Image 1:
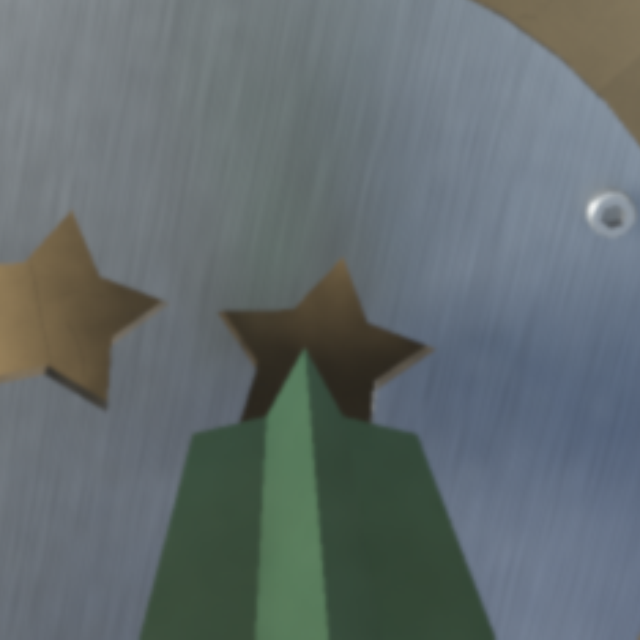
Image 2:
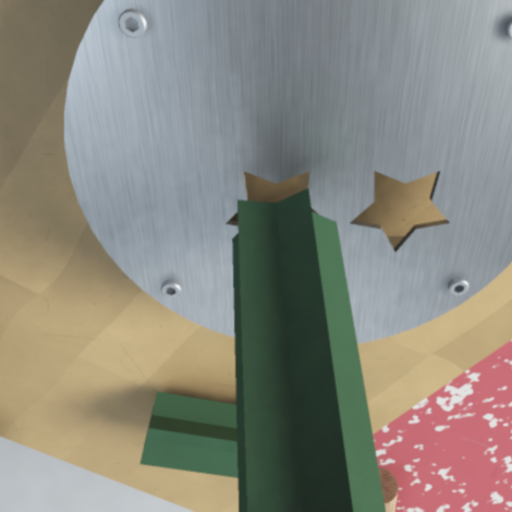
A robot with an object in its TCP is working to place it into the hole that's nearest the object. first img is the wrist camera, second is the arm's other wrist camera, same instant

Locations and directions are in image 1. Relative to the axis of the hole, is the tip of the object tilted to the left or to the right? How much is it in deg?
left, 1°

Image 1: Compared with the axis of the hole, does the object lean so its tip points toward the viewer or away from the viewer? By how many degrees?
away, 22°

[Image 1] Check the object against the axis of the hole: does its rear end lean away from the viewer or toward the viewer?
toward

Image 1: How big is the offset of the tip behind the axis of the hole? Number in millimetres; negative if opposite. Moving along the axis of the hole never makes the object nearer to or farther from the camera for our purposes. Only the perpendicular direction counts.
6

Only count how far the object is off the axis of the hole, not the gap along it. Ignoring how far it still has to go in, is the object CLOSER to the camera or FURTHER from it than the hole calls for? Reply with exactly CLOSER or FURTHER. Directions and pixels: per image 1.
FURTHER

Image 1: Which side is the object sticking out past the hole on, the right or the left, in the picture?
left

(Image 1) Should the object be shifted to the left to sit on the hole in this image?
No

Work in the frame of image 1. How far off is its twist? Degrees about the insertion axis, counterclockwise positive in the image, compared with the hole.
+11

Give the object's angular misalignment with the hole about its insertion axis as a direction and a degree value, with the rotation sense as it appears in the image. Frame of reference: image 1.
anticlockwise 11 deg
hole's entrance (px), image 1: (320, 362)
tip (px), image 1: (304, 472)
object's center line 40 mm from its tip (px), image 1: (312, 598)
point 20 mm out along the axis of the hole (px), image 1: (325, 461)
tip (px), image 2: (281, 220)
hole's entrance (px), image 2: (276, 209)
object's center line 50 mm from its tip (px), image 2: (300, 428)
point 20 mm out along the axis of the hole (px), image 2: (276, 252)
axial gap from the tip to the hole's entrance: 15 mm
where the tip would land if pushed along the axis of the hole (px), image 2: (280, 191)
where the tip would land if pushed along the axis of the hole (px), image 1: (302, 400)

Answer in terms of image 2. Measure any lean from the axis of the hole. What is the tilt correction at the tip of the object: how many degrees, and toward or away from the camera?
21° away from the camera
